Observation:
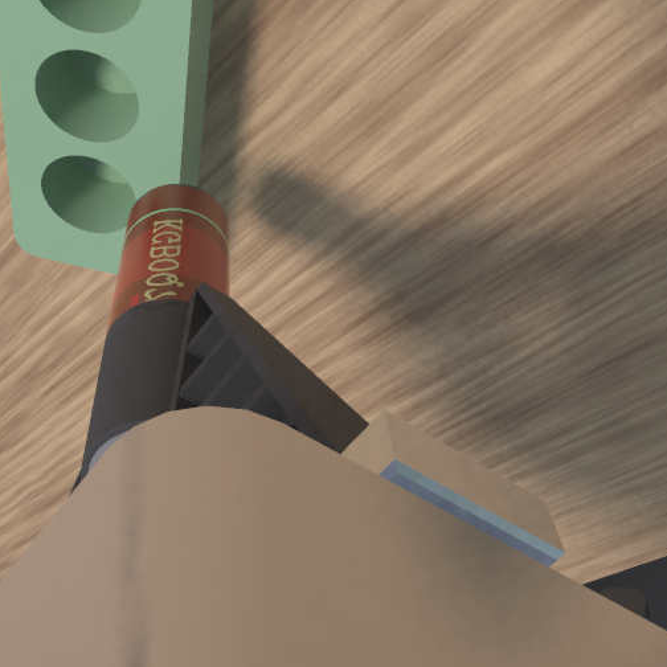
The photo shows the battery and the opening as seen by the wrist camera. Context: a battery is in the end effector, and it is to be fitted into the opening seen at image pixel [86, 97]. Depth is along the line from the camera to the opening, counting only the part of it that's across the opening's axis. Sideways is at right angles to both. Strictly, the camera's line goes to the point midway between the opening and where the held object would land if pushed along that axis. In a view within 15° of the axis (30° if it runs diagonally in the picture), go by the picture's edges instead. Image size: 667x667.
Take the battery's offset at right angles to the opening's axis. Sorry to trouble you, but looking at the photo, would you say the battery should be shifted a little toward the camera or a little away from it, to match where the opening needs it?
toward

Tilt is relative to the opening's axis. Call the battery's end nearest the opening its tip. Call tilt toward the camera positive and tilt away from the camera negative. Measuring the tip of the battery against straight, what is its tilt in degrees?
-17.3°

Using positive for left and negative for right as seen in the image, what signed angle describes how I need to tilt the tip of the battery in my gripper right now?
-5.9°

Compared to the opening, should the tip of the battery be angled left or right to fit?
Right.

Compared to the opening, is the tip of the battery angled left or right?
Left.

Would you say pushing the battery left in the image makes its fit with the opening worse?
No
